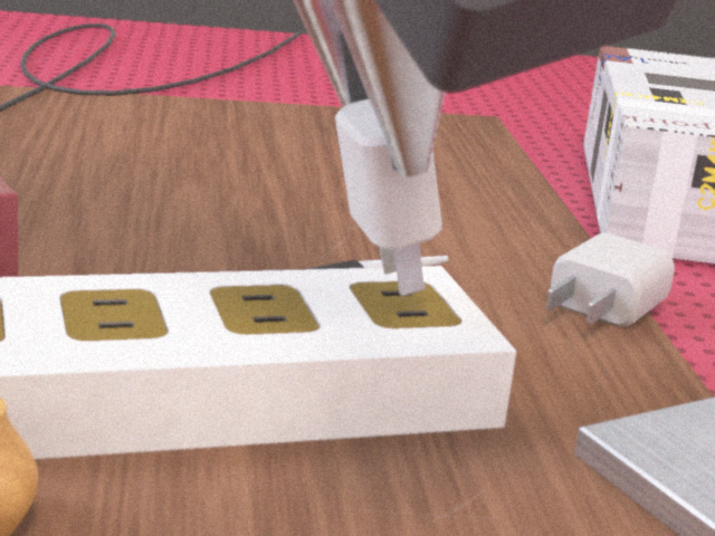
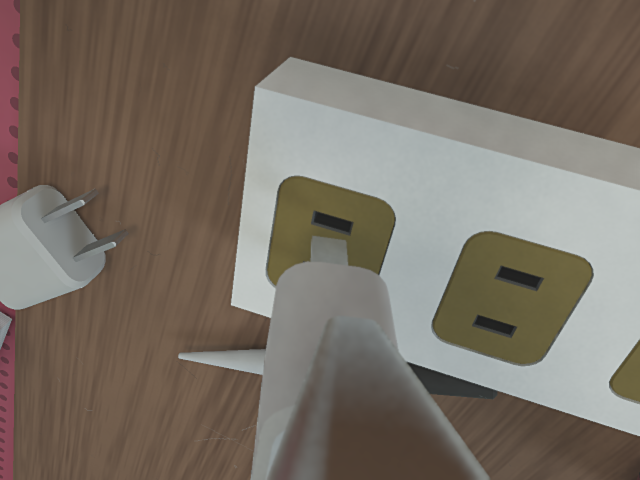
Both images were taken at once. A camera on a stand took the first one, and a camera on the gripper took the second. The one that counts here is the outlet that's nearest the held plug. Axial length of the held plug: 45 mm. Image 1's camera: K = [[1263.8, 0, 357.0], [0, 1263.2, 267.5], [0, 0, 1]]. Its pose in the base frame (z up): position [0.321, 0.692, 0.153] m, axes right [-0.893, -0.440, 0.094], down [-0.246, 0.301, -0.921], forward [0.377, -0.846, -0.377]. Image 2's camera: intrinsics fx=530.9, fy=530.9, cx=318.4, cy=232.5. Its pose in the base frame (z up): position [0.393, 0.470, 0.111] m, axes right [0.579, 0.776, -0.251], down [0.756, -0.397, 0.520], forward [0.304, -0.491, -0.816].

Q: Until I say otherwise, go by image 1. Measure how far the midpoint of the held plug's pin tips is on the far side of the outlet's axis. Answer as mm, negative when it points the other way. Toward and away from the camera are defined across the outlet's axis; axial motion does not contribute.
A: -0.4
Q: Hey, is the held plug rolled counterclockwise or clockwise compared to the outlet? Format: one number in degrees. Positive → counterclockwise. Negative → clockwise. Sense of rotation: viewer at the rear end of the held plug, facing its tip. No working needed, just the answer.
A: +1
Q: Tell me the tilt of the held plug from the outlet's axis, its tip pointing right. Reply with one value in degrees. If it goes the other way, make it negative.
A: +13
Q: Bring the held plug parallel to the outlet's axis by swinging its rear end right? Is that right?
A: Yes
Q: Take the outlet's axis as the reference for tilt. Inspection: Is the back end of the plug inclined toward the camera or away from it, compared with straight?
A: The back end is inclined 7° toward the camera.
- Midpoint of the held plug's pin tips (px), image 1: (403, 281)
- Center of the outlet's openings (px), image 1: (404, 303)
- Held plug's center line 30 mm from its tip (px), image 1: (388, 173)
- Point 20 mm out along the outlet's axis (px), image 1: (413, 229)
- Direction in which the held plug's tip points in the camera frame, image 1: [0.14, 0.88, 0.46]
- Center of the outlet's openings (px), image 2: (326, 248)
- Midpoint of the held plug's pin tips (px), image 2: (322, 267)
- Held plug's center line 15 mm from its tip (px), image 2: (323, 321)
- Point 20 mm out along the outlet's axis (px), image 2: (297, 312)
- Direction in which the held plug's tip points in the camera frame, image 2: [0.00, -0.55, 0.83]
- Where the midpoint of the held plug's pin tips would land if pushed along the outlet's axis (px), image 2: (330, 249)
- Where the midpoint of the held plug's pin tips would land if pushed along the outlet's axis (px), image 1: (401, 303)
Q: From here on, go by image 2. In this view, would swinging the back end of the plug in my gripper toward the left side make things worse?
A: No
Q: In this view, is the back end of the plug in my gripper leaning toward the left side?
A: No
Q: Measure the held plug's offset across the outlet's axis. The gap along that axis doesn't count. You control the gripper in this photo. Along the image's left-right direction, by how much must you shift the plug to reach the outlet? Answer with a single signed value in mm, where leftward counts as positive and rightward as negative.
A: +0.8 mm
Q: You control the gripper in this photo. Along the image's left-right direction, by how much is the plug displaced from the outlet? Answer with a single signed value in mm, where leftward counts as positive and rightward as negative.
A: -0.8 mm
